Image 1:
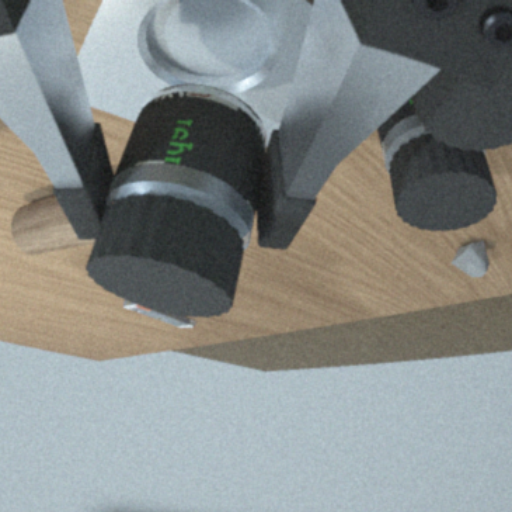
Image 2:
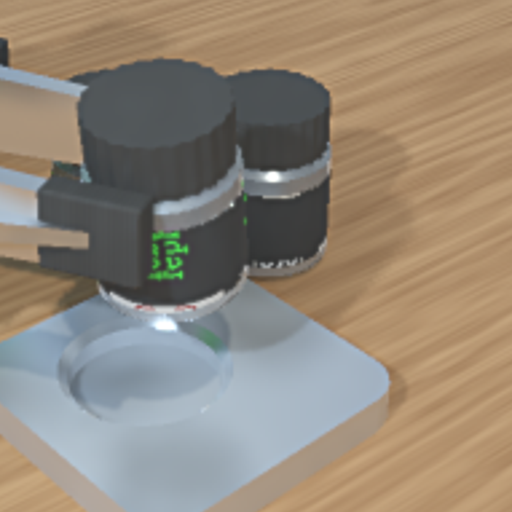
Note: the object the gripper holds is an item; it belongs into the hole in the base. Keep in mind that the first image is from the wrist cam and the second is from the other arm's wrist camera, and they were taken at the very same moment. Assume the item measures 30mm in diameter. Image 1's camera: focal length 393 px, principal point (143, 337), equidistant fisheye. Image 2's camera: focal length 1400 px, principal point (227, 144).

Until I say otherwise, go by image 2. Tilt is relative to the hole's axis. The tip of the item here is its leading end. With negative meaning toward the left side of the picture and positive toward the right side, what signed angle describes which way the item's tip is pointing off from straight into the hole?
+4.0°

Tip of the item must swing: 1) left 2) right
1

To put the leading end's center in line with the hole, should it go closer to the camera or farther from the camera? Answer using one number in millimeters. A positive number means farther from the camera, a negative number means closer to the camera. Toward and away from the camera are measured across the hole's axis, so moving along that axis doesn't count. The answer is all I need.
2.2

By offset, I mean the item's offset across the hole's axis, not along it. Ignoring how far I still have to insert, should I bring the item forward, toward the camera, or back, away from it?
I should bring it back.

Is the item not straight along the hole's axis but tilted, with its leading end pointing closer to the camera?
no

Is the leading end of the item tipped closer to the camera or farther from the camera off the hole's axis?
farther
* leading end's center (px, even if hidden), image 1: (203, 126)
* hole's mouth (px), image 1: (208, 47)
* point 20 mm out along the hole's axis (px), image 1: (204, 96)
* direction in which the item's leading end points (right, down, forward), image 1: [0.27, -0.94, 0.19]
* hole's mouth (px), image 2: (145, 367)
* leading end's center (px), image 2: (173, 277)
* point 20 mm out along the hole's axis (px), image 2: (143, 287)
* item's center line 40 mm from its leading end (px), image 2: (156, 111)
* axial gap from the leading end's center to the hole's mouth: 24.0 mm
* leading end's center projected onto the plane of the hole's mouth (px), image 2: (174, 373)
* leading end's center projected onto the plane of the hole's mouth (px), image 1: (207, 65)
